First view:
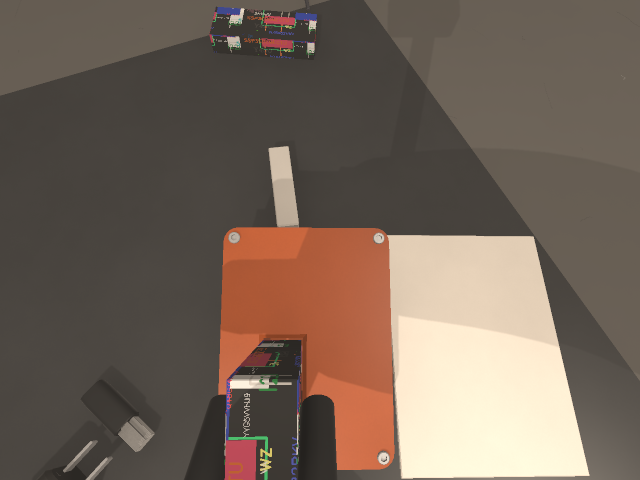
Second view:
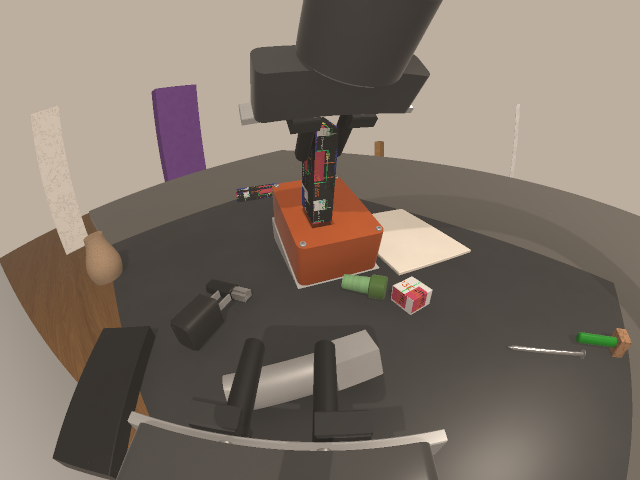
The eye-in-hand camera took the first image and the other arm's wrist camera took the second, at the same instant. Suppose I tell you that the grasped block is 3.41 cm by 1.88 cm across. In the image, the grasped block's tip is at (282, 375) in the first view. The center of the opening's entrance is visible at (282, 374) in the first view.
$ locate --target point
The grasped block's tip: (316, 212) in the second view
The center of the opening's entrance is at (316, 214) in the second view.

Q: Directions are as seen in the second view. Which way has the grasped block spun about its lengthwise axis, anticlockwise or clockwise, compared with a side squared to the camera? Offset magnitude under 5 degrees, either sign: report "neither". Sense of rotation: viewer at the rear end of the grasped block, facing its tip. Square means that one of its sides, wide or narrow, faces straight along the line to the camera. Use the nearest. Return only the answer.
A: Anticlockwise

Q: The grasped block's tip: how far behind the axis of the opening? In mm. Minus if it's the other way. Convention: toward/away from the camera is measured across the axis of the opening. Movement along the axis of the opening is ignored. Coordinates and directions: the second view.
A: 0

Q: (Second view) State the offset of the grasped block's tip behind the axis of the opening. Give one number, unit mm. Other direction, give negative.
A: 0

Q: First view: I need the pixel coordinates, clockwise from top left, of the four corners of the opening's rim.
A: (263, 338), (302, 338), (302, 412), (261, 412)

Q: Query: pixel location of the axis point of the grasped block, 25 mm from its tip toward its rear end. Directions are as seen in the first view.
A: (278, 388)

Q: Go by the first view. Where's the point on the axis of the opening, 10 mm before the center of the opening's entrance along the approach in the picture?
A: (281, 379)

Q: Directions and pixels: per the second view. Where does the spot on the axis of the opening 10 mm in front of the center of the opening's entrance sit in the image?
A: (316, 206)

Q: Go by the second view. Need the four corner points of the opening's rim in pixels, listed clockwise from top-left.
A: (301, 206), (319, 203), (332, 223), (312, 227)

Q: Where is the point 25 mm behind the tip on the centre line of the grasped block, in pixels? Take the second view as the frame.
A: (317, 190)

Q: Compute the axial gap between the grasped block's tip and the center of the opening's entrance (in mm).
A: 2 mm

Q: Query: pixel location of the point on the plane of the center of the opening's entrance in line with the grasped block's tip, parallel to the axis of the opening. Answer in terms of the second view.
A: (316, 214)

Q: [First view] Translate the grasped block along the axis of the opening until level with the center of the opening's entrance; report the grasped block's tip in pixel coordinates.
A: (282, 374)

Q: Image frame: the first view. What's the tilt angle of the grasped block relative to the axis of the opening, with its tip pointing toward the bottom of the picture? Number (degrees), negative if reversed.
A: 0
